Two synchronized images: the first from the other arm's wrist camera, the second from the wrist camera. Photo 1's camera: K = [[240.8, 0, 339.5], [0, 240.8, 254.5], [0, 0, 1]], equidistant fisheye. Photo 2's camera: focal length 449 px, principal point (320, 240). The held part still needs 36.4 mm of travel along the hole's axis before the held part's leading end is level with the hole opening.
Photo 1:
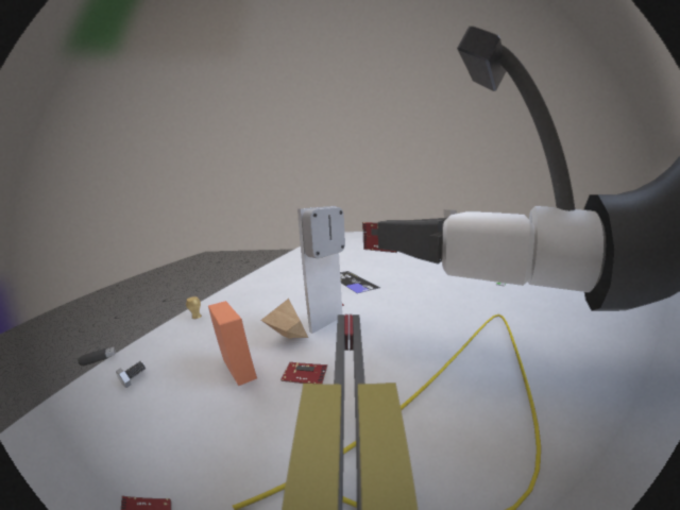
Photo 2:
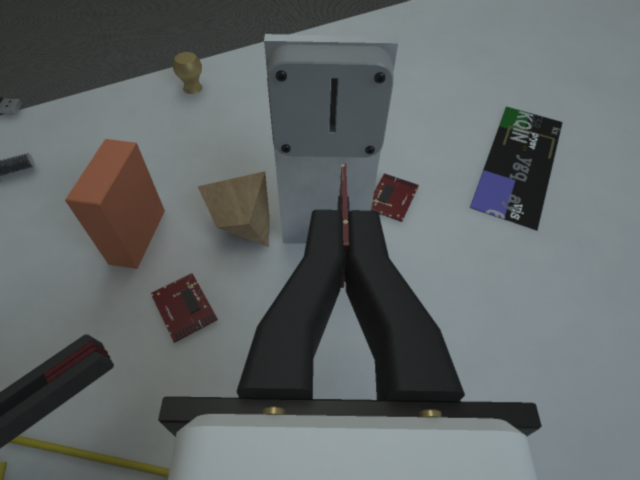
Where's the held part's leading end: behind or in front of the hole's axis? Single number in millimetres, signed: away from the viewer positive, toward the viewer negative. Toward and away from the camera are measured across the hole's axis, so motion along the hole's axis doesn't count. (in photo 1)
4
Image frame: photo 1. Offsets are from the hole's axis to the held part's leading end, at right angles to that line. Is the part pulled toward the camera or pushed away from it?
pushed
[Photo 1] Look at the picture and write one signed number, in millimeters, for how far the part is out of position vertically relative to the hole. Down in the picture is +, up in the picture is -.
+6 mm
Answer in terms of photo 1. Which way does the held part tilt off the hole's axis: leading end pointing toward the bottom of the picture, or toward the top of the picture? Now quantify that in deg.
0 degrees
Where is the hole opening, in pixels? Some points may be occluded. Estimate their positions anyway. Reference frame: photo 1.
(330, 227)
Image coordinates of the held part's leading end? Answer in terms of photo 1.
(363, 236)
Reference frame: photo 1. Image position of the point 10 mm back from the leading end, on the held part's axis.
(372, 236)
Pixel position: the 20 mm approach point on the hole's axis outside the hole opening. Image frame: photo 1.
(346, 228)
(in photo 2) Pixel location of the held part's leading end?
(342, 188)
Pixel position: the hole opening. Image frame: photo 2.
(333, 107)
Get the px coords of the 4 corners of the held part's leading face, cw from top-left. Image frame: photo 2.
(341, 163), (346, 163), (342, 210), (338, 210)
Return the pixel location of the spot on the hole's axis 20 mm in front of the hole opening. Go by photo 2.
(333, 142)
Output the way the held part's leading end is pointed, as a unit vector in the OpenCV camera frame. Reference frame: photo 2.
[0.01, -0.81, 0.59]
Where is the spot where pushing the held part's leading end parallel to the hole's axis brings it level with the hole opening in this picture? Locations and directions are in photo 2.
(340, 121)
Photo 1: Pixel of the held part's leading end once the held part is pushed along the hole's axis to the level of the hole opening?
(332, 234)
